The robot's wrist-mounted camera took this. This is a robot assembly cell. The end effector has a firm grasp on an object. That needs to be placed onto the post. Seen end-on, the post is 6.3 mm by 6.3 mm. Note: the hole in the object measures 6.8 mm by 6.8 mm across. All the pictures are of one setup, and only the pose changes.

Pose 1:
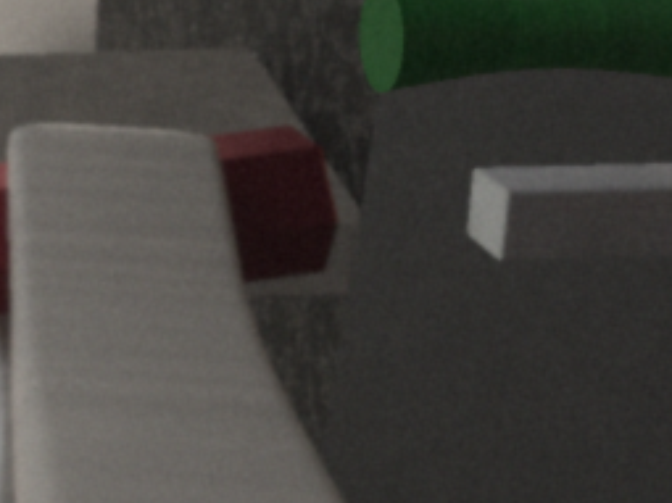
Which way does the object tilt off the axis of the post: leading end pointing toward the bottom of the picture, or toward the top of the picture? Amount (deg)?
6° up
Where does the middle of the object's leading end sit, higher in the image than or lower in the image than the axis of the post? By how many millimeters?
1.8 mm higher
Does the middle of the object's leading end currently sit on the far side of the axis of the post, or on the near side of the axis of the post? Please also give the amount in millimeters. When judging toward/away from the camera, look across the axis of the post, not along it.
5.9 mm to the far side
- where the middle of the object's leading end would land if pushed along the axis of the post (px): x=455, y=193

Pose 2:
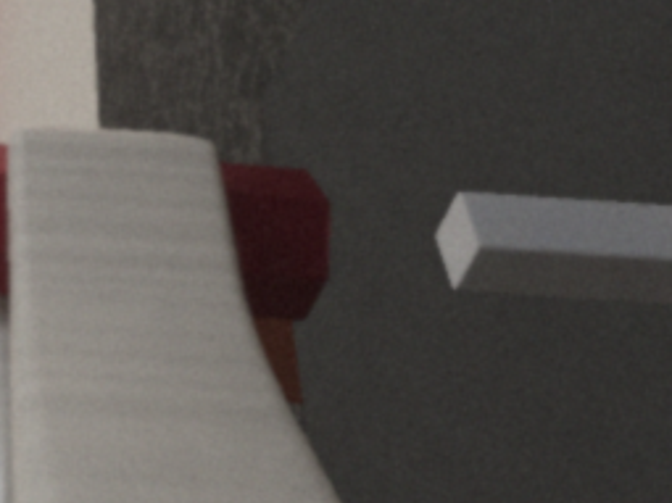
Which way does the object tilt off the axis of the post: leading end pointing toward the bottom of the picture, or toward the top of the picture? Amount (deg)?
1° down
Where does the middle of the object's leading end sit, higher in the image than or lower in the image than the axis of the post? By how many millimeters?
1.3 mm lower
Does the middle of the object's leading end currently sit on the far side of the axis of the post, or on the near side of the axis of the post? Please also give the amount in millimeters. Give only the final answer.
4.0 mm to the far side
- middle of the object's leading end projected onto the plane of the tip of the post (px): x=437, y=253

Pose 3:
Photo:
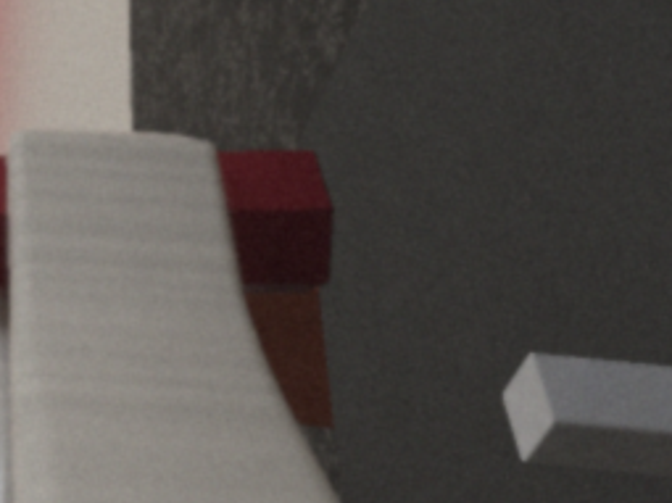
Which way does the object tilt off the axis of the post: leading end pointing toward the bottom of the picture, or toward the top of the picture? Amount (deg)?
6° up
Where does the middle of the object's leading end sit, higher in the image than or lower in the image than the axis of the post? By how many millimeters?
13.8 mm higher
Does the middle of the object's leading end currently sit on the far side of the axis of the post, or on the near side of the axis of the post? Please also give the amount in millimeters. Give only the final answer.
12.6 mm to the far side
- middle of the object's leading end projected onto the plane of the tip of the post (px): x=465, y=236

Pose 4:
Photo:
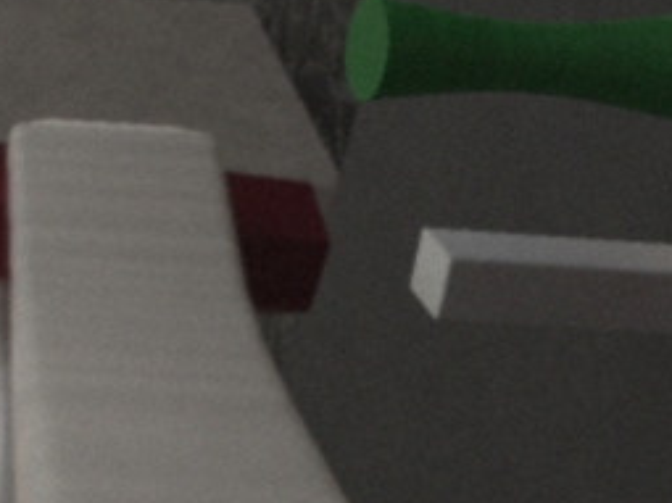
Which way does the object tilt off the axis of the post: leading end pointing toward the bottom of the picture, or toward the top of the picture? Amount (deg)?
3° down
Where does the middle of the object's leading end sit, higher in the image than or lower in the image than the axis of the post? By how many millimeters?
1.2 mm higher
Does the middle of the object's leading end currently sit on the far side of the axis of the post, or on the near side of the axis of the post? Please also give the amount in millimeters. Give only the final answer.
3.1 mm to the far side
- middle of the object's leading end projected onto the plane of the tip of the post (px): x=415, y=258
